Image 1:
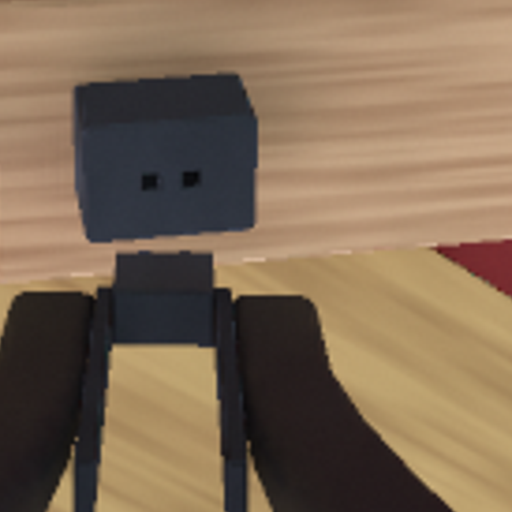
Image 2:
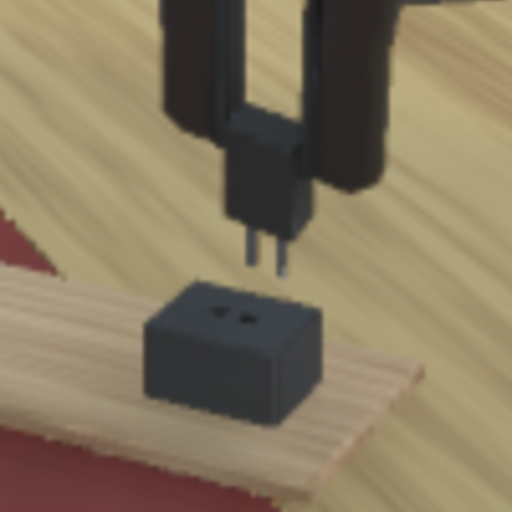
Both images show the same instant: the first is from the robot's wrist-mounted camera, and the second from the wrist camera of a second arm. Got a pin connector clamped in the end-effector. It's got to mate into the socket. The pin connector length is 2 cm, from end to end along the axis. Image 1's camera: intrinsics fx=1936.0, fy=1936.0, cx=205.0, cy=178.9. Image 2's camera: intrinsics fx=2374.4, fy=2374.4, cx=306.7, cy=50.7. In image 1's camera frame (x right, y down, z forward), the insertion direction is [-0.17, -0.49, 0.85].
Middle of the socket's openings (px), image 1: (171, 181)
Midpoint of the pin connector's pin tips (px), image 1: (164, 256)
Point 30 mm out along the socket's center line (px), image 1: (232, 380)
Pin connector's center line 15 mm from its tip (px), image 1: (163, 300)
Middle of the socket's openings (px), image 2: (233, 314)
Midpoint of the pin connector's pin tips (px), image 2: (268, 269)
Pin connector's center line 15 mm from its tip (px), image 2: (268, 164)
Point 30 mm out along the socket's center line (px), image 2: (235, 39)
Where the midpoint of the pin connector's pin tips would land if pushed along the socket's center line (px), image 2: (268, 294)
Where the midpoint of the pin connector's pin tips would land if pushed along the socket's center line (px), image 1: (160, 239)
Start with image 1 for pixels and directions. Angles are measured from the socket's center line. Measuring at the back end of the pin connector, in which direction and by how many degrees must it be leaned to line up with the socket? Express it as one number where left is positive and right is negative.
-4°
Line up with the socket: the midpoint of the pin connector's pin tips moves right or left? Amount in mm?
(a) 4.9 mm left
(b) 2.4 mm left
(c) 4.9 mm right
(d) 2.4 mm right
d
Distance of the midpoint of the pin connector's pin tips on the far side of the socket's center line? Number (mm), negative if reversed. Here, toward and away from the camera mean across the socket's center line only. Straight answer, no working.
+5.5
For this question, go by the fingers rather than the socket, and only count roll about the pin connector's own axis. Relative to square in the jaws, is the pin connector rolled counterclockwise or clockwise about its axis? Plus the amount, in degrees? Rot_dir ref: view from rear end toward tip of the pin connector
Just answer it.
0 deg
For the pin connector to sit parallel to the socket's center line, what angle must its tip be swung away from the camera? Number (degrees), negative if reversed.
-20
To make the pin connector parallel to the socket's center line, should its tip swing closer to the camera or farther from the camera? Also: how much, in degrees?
20 deg closer
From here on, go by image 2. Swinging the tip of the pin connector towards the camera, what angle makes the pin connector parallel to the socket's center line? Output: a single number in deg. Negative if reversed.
+20
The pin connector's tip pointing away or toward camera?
away
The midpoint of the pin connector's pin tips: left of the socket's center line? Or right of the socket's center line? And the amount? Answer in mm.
3.5 mm right
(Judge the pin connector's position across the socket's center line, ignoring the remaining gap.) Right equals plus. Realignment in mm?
-3.5 mm
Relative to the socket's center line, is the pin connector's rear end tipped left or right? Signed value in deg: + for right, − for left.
-1
